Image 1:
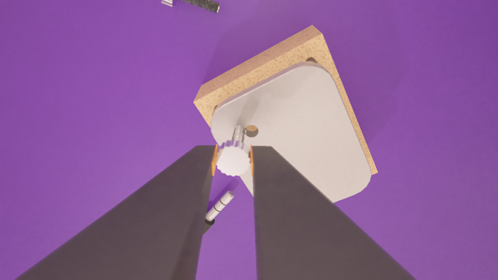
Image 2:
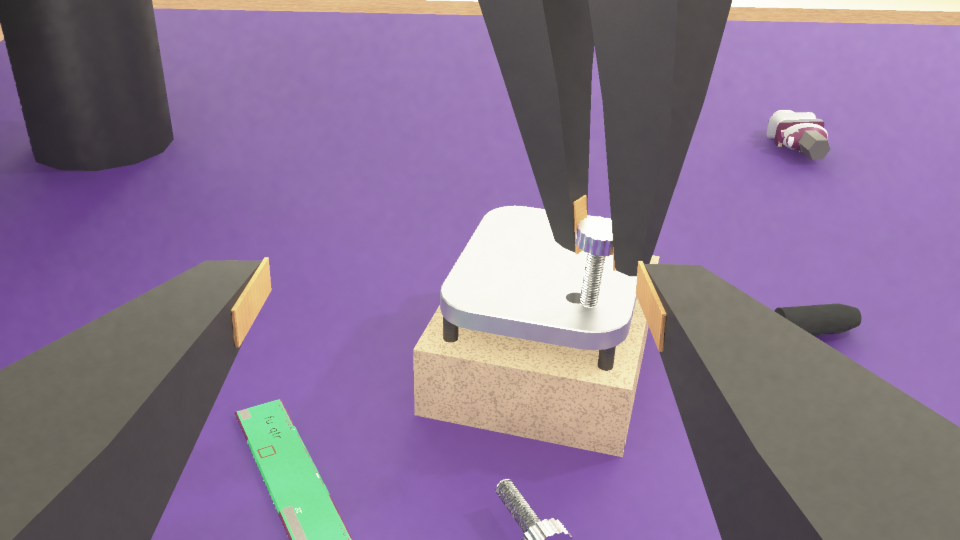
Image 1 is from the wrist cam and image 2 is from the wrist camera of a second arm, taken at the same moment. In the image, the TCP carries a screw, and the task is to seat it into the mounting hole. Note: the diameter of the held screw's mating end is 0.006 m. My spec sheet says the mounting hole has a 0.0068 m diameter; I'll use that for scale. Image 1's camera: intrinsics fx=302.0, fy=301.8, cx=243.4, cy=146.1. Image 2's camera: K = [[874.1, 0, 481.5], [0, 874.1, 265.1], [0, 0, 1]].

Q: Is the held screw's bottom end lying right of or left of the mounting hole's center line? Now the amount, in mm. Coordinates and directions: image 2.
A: Right, 4 mm
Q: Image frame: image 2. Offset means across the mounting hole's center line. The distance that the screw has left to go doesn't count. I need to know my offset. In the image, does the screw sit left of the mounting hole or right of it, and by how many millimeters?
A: Right of it, 4 mm
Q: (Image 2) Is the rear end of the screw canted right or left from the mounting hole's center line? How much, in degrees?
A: Right, 3.3°
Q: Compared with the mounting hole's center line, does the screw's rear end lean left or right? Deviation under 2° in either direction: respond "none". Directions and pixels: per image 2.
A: Right
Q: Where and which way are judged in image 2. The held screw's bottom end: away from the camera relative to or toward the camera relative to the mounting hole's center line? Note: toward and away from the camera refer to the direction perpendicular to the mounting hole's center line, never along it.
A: Toward
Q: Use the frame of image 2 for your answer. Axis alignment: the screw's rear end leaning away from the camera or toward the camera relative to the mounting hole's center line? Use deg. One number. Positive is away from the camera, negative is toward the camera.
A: -2.2
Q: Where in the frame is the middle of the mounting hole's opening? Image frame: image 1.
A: (251, 131)
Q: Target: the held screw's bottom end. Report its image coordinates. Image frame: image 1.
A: (240, 130)
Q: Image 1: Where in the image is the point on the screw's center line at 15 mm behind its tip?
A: (236, 145)
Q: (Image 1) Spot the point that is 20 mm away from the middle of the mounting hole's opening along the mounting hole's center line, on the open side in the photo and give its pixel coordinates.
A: (251, 152)
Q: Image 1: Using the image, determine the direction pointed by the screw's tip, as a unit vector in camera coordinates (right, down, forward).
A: [0.10, -0.49, 0.86]
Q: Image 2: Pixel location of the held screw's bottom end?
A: (588, 303)
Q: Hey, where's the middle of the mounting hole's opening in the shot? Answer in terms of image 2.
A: (576, 298)
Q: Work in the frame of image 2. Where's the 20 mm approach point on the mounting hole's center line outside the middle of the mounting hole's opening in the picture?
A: (581, 244)
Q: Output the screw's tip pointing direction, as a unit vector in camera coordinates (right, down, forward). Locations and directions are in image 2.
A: [-0.07, 0.84, 0.54]
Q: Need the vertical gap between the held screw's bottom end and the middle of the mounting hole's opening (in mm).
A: 1 mm
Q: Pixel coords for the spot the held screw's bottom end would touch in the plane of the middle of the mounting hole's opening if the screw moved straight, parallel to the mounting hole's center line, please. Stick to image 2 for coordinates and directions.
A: (588, 305)
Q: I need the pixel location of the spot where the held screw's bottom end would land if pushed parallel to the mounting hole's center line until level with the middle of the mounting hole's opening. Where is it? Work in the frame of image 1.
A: (240, 129)
